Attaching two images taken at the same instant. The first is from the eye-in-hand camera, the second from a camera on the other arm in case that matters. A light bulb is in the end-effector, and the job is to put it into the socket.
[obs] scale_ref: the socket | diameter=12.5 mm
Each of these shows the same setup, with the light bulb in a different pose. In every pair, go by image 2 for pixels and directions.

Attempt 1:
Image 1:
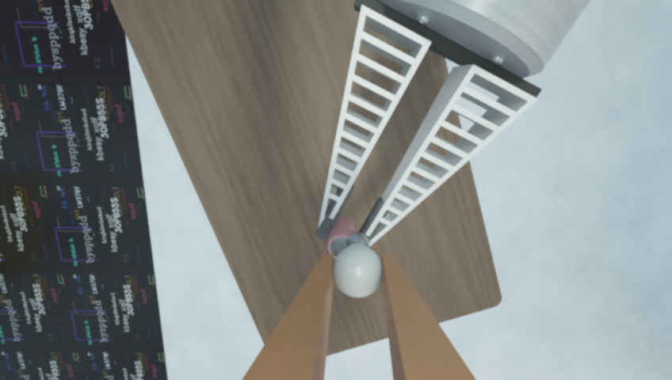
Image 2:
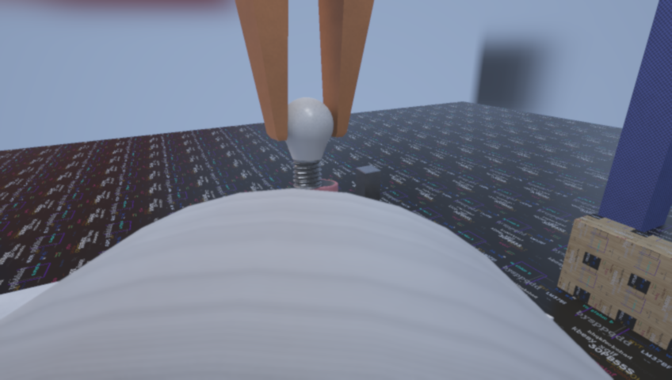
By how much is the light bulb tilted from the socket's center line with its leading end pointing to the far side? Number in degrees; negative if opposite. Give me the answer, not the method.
1
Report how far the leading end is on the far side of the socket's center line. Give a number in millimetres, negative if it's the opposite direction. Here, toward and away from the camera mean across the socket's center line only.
-6.1
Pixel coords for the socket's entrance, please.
(320,183)
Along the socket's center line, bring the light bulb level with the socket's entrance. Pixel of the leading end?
(307,186)

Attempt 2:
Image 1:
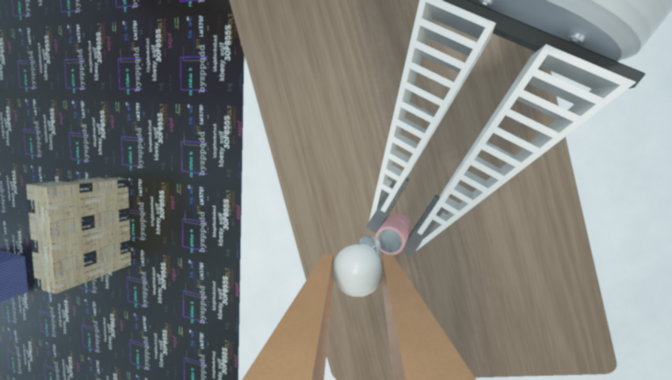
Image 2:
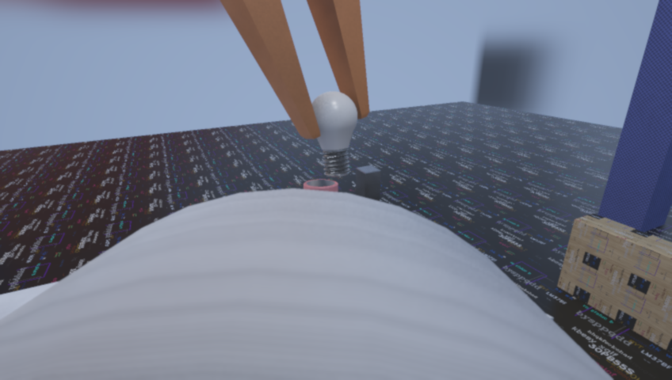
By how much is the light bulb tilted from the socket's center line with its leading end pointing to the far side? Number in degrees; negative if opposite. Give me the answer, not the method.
1
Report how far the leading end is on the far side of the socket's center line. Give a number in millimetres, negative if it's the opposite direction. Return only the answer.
6.8
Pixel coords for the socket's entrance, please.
(320,183)
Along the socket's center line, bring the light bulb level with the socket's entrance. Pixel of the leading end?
(337,179)

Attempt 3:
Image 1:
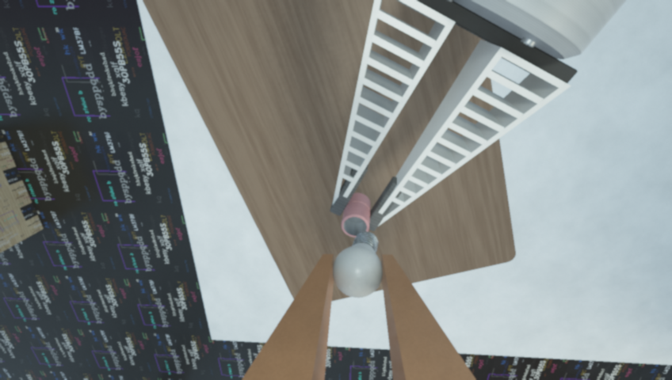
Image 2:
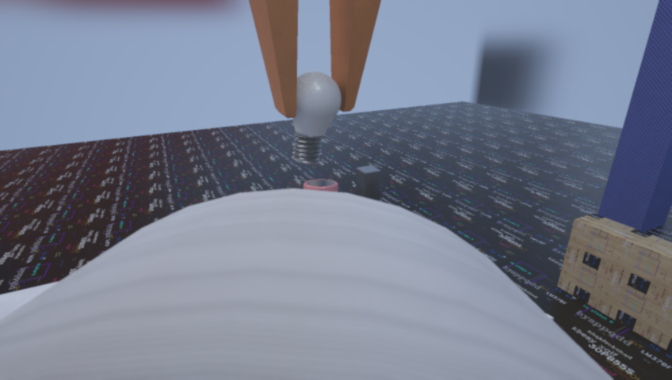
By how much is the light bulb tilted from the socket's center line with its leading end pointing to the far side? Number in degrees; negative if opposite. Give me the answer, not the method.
5
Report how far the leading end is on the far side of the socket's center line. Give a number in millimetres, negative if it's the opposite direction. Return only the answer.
-1.8
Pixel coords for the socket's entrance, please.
(320,183)
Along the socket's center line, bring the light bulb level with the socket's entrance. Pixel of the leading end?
(306,184)

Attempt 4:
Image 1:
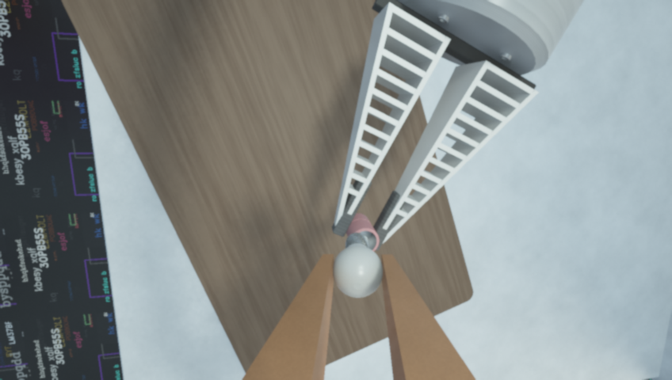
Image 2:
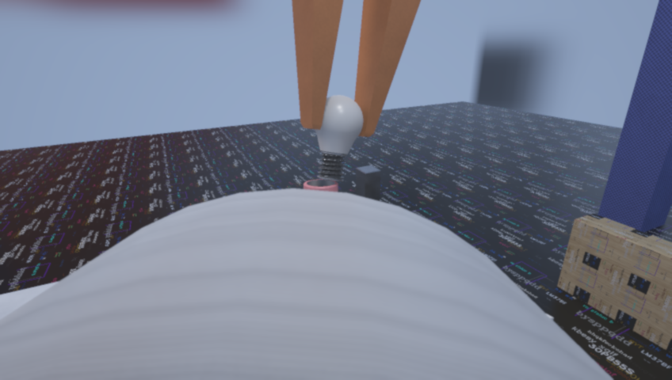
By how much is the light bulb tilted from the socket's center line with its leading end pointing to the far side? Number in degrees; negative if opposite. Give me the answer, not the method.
-7
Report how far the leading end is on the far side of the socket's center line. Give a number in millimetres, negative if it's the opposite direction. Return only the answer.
1.1
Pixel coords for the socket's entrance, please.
(320,183)
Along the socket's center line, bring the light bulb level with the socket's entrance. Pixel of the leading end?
(330,182)

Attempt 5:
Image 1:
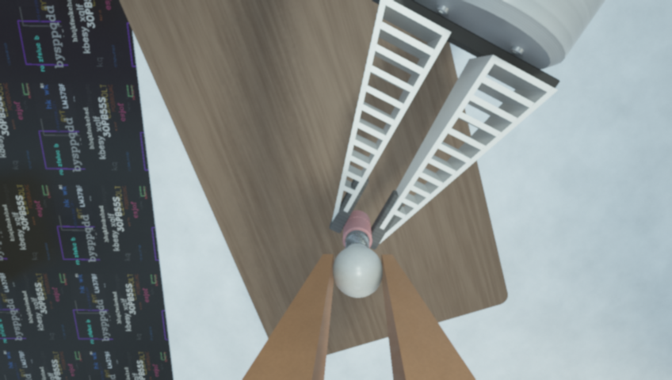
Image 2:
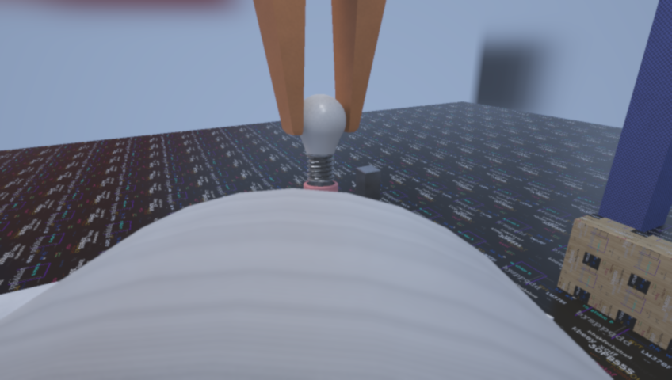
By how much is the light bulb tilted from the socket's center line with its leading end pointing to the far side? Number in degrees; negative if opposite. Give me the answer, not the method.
0
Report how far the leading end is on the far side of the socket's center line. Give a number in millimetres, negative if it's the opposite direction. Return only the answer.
0.0
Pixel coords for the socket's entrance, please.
(320,183)
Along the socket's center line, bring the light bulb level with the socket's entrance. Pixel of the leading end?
(320,183)
